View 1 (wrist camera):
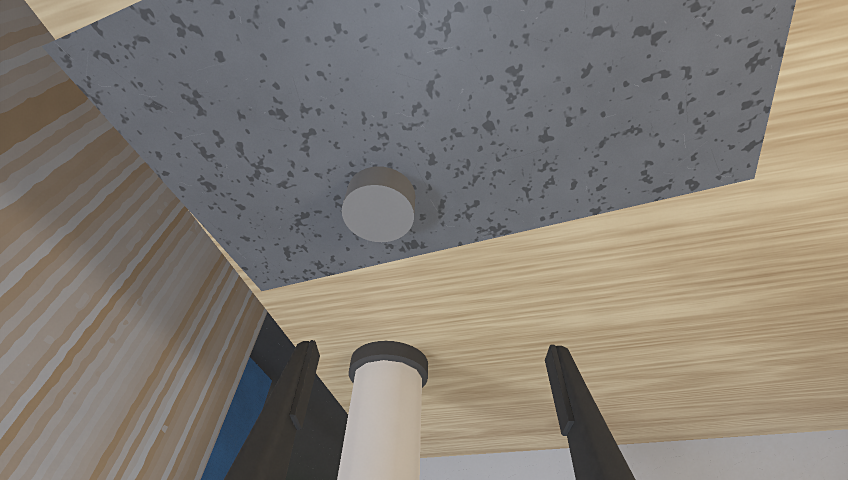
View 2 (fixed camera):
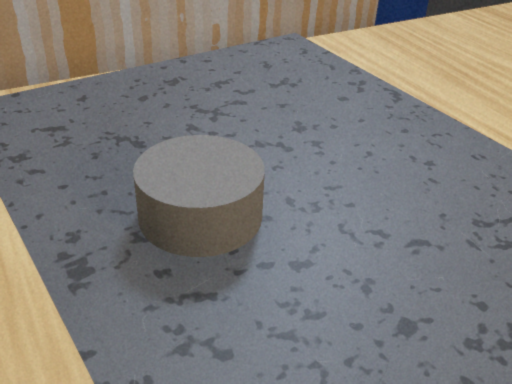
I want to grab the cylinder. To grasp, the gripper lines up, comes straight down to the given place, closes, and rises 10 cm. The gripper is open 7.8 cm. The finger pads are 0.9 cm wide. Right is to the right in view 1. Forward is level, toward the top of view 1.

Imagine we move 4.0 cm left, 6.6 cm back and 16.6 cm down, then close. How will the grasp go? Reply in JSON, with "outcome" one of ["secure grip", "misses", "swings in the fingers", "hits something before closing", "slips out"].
{"outcome": "secure grip"}
